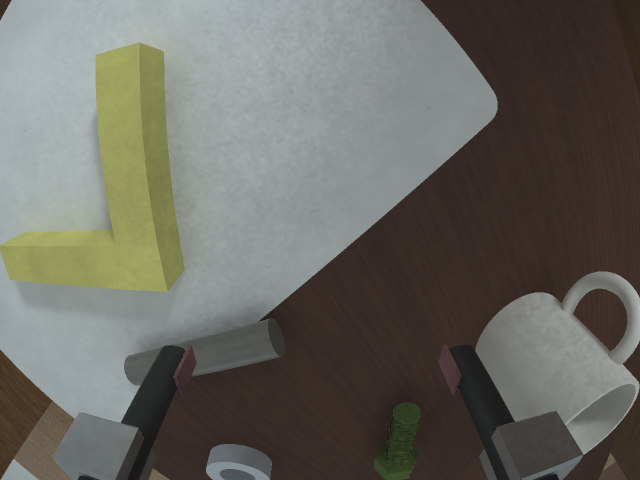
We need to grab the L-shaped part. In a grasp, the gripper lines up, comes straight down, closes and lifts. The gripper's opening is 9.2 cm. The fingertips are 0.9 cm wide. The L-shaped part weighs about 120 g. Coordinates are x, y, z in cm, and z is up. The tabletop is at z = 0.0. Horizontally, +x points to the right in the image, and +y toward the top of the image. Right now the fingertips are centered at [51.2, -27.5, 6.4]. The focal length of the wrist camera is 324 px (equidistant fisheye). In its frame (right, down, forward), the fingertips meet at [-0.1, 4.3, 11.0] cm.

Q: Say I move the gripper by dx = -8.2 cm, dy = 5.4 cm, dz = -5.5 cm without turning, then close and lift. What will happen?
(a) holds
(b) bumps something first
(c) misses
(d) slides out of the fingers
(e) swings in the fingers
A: a
